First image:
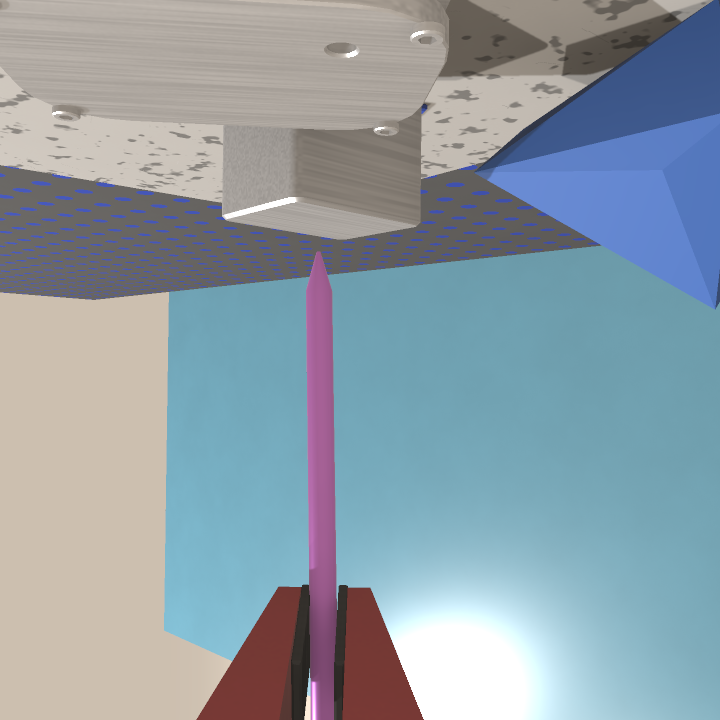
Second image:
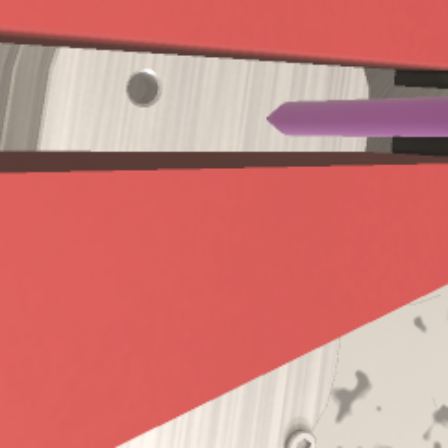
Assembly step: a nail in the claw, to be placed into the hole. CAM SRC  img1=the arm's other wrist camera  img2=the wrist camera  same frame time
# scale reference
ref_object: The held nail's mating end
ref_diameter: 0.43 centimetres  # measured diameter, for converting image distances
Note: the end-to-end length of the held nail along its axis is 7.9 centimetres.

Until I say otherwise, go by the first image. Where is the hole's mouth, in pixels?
[341, 50]

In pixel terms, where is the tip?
[318, 251]

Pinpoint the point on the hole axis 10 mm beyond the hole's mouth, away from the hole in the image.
[341, 113]

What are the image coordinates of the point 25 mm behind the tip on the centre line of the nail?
[320, 405]

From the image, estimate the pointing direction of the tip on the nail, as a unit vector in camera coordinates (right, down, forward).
[-0.02, -1.00, 0.09]

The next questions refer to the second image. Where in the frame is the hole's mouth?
[144, 88]

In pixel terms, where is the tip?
[268, 118]

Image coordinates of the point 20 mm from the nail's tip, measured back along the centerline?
[340, 118]

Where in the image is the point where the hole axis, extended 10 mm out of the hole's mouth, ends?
[174, 88]

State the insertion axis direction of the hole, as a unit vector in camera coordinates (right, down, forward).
[-0.61, 0.01, 0.79]

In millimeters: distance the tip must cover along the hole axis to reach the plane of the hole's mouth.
31.6 mm

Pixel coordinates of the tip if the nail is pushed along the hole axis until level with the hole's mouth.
[164, 112]

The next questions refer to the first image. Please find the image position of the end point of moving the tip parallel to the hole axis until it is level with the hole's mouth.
[320, 58]

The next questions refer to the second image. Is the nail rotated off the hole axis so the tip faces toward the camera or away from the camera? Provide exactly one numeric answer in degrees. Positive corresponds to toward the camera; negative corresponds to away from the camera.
-5

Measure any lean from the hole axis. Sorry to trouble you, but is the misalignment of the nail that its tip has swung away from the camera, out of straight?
Yes

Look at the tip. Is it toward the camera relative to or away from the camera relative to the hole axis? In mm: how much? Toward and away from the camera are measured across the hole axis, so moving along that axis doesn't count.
3.3 mm away

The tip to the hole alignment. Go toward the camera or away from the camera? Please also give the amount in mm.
3.3 mm toward

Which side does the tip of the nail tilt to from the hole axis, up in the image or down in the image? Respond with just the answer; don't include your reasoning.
Down

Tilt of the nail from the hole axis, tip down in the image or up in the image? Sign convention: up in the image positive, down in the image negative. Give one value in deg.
-2

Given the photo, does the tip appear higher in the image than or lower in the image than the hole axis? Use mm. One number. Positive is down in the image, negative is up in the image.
+3.5

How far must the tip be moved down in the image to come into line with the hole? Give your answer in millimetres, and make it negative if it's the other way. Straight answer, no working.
-3.5
